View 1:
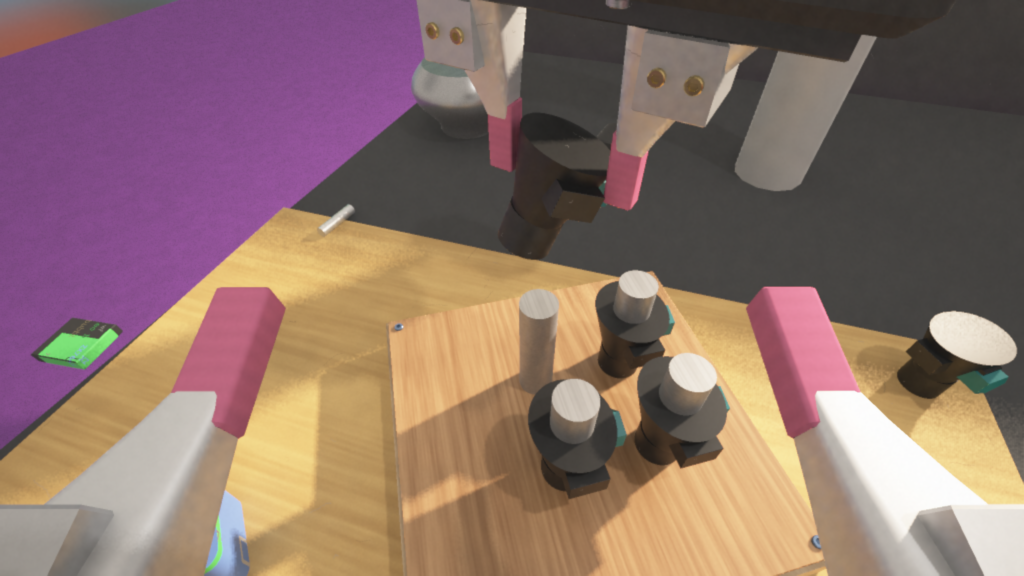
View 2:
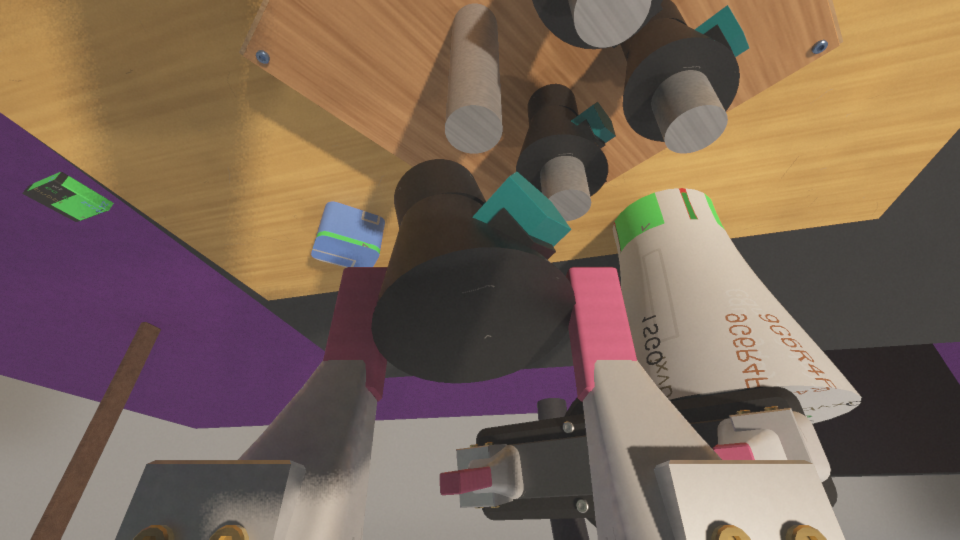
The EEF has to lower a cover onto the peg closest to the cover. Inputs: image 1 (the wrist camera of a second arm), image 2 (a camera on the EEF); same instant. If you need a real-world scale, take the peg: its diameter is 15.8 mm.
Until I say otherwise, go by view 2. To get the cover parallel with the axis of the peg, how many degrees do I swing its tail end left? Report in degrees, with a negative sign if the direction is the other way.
+13.8
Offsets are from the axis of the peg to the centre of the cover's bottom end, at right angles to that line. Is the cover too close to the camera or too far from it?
Too close
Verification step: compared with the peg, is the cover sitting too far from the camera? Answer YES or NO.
NO
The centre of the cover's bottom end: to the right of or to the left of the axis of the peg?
left
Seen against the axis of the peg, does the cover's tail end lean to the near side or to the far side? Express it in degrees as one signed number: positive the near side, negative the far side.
+15.4
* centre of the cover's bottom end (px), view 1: (523, 241)
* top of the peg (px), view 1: (539, 303)
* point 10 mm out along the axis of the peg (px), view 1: (539, 286)
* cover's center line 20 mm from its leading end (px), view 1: (544, 195)
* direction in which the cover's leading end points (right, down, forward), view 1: [-0.34, 0.69, 0.64]
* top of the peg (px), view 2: (473, 130)
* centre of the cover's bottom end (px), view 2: (436, 197)
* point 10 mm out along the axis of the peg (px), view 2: (473, 155)
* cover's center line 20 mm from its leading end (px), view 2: (455, 250)
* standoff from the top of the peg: 26.8 mm
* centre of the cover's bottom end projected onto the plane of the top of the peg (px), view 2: (442, 124)
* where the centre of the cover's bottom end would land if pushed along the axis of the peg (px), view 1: (523, 292)
